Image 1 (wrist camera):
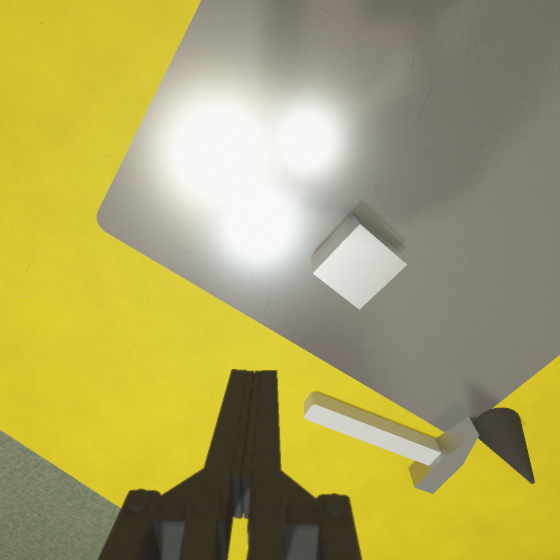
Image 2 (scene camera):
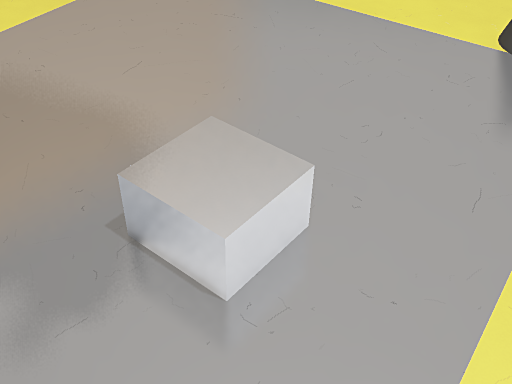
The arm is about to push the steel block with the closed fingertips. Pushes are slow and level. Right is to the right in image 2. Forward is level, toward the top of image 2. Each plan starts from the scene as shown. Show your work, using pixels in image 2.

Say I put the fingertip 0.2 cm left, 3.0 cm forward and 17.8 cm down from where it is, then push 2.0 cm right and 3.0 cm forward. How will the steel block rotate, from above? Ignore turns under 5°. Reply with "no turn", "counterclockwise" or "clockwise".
Center of mass: [218, 201]
Path: [134, 279] to [201, 218]
The line of the push goes through the center of mass.
That leaves almost no lever to turn it.
Answer: no turn

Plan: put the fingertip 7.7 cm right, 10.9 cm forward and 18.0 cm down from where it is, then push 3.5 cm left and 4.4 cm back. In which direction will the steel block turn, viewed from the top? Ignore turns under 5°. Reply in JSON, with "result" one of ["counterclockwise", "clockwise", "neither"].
Center of mass: [218, 201]
Path: [343, 146] to [264, 211]
Looking along the push, its line passes 1.5 cm left of the center of mass.
Pushing on the left turns it clockwise.
Answer: {"result": "clockwise"}

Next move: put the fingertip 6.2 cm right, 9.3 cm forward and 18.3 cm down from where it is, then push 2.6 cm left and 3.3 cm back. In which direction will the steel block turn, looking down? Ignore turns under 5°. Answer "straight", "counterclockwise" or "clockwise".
Center of mass: [218, 201]
Path: [312, 173] to [249, 226]
Looking along the push, its line passes 1.4 cm left of the center of mass.
Pushing on the left turns it clockwise.
Answer: clockwise
